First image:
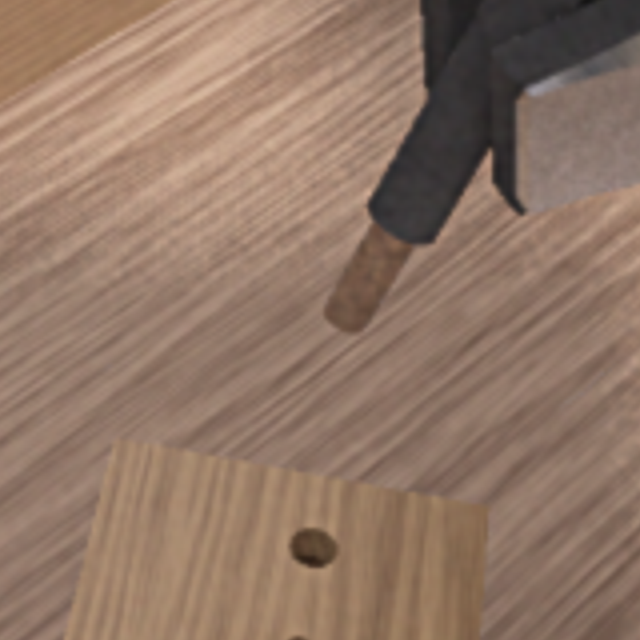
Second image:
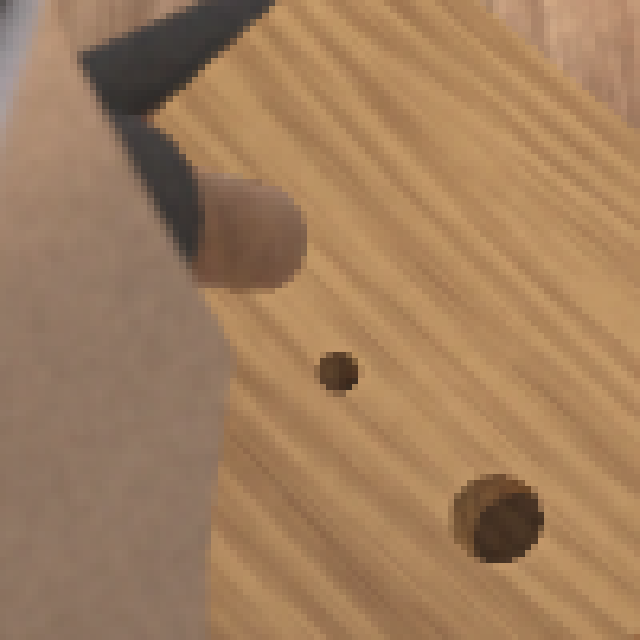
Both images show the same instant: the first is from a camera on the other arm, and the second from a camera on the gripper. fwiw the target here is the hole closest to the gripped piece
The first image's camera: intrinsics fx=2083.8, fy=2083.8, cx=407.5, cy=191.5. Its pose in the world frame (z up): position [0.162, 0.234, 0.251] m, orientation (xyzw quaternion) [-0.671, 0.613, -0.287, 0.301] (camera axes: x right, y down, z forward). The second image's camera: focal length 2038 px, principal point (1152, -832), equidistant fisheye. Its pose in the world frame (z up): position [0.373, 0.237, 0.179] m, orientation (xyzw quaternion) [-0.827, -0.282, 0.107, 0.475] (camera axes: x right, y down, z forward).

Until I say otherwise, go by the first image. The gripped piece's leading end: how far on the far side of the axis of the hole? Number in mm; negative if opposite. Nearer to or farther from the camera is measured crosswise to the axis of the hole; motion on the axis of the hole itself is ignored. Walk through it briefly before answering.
The first image: tip at (344, 318), hole at (313, 547)
The second image: tip at (258, 237), hole at (496, 518)
Let g be the gap along the axis, d the offset away from the first image's camera, and s the offset to the right in the first image
s ≈ -2.5 mm
In the first image it looks 24.5 mm out along the axis: 0.63 g + 0.78 d + 0.01 s = 24.5
In the second image it looks 16.6 mm out along the axis: 0.35 g - 0.93 d + 0.1 s = 16.6
Solving: g = 41.9 mm, d = -2.4 mm
=> -2.4

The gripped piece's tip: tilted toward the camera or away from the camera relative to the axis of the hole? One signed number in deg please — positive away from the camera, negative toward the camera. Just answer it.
-11

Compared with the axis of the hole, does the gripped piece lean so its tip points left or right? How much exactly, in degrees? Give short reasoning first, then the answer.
Tip at (344, 318)
30 mm back along its center line: (471, 102)
If it were straight, that would be at (392, 107)
The difference has a component of 76.9 px right
At about 10.0 px/mm, that's 76.9 / 10.0 = 7.7 mm
Its rear end leans asin(7.7 / 30) = 15° that way, so its tip points left
=> 15° left
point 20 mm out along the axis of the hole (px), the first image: (339, 440)
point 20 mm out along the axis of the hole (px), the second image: (396, 435)
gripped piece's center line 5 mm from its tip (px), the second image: (211, 229)
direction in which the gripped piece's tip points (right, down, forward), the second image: [0.02, 0.53, 0.85]
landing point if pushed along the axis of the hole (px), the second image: (499, 468)
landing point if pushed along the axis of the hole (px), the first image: (289, 558)

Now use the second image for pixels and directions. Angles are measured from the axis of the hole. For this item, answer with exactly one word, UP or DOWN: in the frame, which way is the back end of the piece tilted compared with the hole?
DOWN
